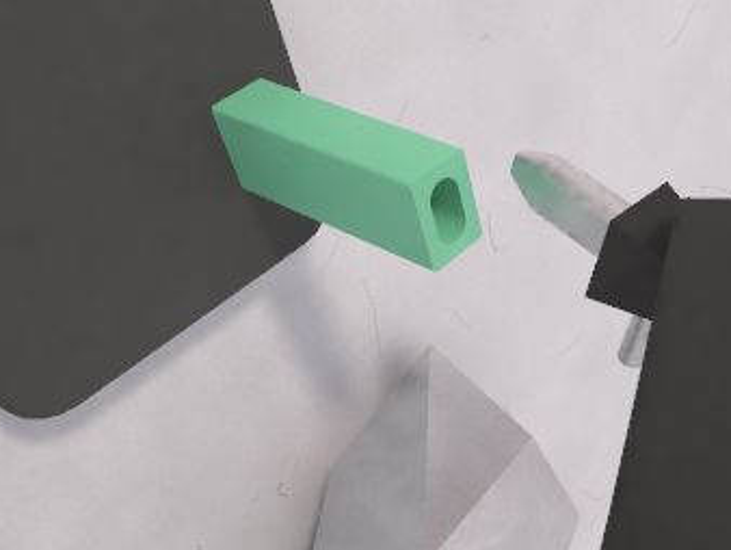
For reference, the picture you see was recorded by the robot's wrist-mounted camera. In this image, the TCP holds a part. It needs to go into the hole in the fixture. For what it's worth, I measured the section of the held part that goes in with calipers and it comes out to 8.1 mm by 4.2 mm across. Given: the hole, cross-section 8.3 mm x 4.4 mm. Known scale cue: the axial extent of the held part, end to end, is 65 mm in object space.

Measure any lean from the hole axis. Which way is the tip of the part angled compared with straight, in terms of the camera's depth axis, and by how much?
Toward the camera, 13°

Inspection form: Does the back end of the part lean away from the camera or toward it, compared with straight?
The back end leans 13° away from the camera.

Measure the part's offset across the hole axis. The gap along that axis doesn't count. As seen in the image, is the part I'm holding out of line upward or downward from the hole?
upward

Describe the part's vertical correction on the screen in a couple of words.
Move it down

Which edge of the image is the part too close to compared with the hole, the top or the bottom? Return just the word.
top

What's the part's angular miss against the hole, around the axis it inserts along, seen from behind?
9 degrees clockwise

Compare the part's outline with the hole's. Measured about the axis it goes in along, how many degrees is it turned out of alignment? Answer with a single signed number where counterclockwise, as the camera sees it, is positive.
-9 degrees

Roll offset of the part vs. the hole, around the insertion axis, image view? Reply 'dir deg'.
cw 9

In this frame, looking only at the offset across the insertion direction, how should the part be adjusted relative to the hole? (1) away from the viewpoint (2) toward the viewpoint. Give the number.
2

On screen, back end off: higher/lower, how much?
Lower, 14°

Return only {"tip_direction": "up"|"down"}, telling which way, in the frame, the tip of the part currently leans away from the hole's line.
{"tip_direction": "up"}
